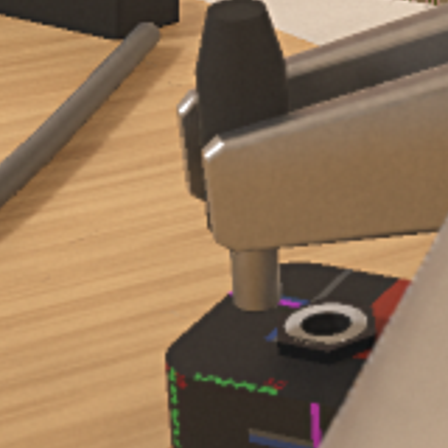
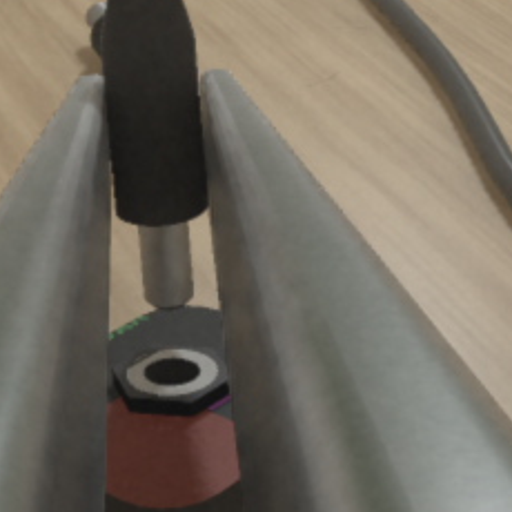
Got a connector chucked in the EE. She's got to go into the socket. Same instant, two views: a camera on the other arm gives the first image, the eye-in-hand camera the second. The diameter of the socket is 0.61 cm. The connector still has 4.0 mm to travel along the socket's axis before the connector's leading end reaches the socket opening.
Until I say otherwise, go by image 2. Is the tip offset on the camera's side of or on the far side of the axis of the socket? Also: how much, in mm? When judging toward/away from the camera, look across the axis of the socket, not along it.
Far side, 7.9 mm
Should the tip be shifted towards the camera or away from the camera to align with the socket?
Towards
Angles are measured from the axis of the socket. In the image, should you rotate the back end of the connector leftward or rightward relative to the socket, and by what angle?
Rightward, 2°
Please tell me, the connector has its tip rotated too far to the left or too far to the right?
Too far to the right.
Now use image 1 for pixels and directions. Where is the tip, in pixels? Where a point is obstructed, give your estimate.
[258, 305]
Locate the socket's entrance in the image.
[326, 324]
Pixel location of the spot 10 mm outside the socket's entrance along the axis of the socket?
[321, 246]
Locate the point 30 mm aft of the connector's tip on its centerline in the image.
[240, 67]
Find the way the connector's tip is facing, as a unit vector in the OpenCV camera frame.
[0.02, 0.94, 0.34]
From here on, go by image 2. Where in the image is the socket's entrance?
[172, 371]
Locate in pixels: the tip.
[169, 302]
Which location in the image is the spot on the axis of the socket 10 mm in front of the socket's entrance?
[167, 283]
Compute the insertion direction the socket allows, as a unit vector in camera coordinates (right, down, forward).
[0.05, 0.97, 0.22]
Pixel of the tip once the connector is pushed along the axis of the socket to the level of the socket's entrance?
[171, 336]
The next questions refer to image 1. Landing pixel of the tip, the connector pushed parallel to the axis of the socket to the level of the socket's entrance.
[260, 336]
